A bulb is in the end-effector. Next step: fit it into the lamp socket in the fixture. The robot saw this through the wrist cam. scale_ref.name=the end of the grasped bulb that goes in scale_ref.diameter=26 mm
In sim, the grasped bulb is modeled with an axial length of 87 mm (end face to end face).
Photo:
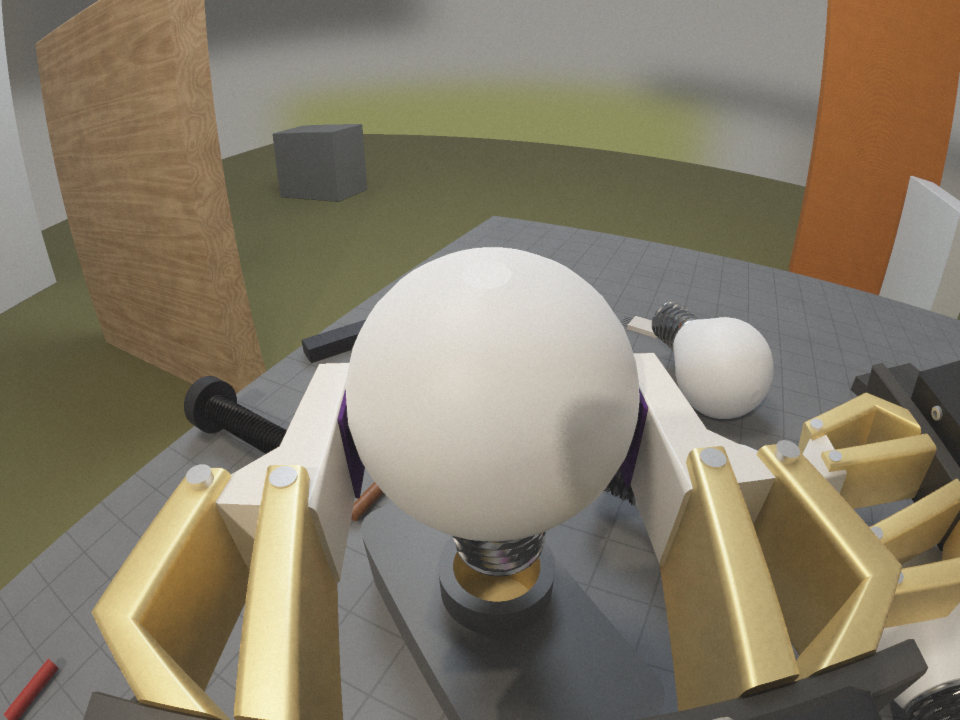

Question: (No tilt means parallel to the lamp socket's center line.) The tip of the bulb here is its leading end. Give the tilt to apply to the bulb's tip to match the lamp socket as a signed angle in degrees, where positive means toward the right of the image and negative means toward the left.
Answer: -2°
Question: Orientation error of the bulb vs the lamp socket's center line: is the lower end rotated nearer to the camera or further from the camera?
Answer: further
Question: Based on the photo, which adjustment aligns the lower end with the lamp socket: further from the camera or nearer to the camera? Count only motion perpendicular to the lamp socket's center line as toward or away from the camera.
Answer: further
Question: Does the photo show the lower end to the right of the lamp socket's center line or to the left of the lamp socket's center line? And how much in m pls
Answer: 0.0005 m right
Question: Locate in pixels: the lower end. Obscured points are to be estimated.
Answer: [499, 537]
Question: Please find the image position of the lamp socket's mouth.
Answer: [496, 564]
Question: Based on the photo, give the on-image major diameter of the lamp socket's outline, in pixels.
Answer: 87
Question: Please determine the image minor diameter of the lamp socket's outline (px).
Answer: 69
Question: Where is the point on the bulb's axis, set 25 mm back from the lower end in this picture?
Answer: [497, 489]
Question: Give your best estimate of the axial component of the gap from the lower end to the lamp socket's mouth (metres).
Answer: 0.0175
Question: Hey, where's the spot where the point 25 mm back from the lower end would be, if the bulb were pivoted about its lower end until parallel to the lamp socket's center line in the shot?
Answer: [500, 474]
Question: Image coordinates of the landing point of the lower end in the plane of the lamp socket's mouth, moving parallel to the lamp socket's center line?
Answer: [498, 572]
